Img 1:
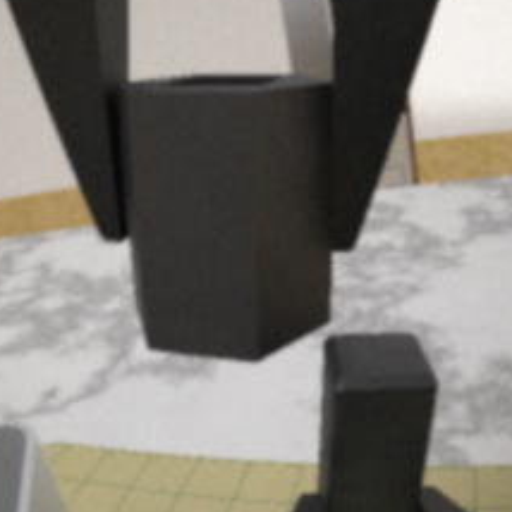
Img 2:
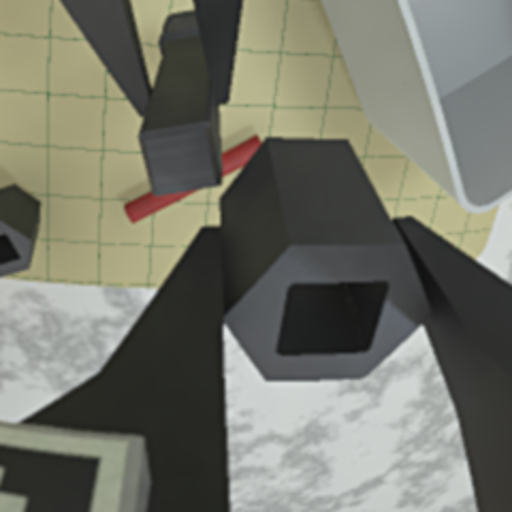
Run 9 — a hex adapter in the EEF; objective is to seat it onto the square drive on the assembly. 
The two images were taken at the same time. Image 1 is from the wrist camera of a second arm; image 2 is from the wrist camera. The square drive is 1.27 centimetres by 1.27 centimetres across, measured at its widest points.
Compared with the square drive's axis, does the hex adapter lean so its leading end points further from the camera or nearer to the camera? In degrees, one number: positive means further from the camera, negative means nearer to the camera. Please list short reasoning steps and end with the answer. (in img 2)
If it were straight, the hex adapter would be seen about 32° from end-on
It's seen about 32° from end-on
Its rear end leans 32 - 32 = 0°
Answer: 0
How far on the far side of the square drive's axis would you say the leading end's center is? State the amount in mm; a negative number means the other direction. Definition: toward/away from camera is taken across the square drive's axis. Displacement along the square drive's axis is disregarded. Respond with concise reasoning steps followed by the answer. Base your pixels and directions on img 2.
Img 2: leading end at (298, 199), square drive at (180, 163)
Img 1: leading end at (229, 315), square drive at (379, 352)
Let g be the gap along the axis, d the offset away from img 2's camera, and s the offset to the right in img 2
s ≈ 19.5 mm
In img 2 it looks 4.5 mm out along the axis: 0.45 g + 0.87 d - 0.2 s = 4.5
In img 1 it looks 3.4 mm out along the axis: 0.87 g + 0.48 d - 0.07 s = 3.4
Solving: g = 0.2 mm, d = 9.5 mm
Answer: 9.5
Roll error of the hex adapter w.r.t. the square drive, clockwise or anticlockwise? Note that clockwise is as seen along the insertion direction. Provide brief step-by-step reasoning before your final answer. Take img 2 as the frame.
Across its leading end, its midline runs from (223, 197) to (370, 200)
Matched to the square drive, that would run from (224, 212) to (371, 184)
So it's rolled about 14° clockwise
Answer: clockwise
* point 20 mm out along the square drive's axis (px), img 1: (389, 194)
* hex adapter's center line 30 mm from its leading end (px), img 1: (221, 94)
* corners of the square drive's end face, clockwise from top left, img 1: (331, 333), (411, 331), (431, 372), (342, 376)
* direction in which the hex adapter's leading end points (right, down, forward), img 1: [0.02, 0.94, 0.35]
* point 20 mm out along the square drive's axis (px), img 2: (173, 227)
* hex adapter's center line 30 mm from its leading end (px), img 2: (329, 312)
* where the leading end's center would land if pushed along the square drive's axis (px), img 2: (298, 199)
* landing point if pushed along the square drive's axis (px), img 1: (229, 316)
